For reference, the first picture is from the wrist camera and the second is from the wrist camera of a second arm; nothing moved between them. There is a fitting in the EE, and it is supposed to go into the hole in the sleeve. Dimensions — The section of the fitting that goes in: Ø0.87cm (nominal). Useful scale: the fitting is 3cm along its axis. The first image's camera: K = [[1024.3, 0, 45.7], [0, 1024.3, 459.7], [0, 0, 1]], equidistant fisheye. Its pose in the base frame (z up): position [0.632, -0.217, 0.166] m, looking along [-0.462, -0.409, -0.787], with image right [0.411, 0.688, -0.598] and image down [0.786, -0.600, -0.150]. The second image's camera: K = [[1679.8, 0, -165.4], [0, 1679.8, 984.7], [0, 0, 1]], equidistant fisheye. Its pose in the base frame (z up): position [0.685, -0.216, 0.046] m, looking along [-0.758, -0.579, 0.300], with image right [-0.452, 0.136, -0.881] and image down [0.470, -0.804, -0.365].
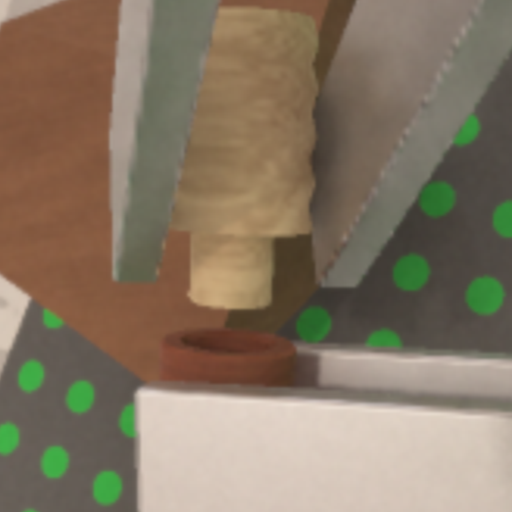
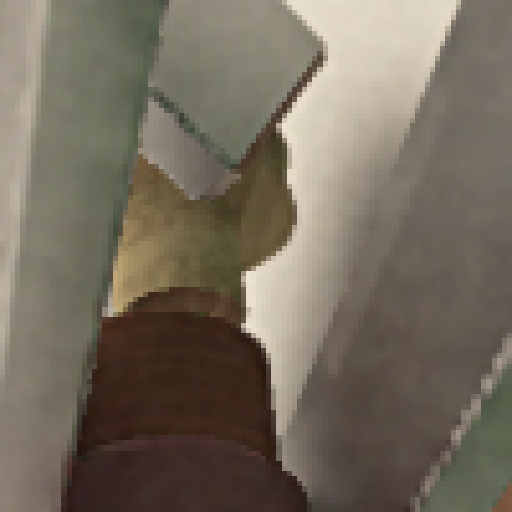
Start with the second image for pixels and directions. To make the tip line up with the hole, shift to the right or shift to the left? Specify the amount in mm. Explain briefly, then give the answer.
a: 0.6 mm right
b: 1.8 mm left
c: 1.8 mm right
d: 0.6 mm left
Tip at (181, 320), hole at (157, 365)
Gap along the axis ≈ 3.9 mm
Pushed straight in, it lands at (186, 371)
Its miss has a component of 28.4 px to the right
Scale that way ≈ 15.55 px/mm
Offset = 28.4 / 15.55 = 1.8 mm
Final answer: b
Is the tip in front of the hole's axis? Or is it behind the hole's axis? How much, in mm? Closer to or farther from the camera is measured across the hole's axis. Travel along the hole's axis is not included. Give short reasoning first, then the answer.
The second image: tip at (181, 320), hole at (157, 365)
The first image: tip at (230, 301), hole at (228, 341)
Let g be the gap along the axis, d the offset away from the second image's camera, and s the offset to the right in the second image
s ≈ 1.8 mm
In the second image it looks 2.9 mm out along the axis: 0.86 g - 0.5 d = 2.9
In the first image it looks 0.0 mm across the axis (right is positive): -0.88 d + 0.47 s = 0.0
Solving: g = 3.9 mm, d = 1.0 mm
Final answer: 1.0 mm behind
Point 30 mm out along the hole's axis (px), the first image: (236, 53)
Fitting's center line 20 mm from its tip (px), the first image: (235, 112)
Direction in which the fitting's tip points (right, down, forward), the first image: [0.00, 0.95, 0.33]
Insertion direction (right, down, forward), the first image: [0.00, 0.94, 0.33]
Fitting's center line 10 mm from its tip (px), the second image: (170, 199)
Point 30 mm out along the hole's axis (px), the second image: (125, 21)
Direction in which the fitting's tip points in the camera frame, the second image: [-0.01, 0.99, -0.16]
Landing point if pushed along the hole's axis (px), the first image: (228, 337)
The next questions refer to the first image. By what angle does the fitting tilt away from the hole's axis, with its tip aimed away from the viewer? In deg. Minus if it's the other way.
0
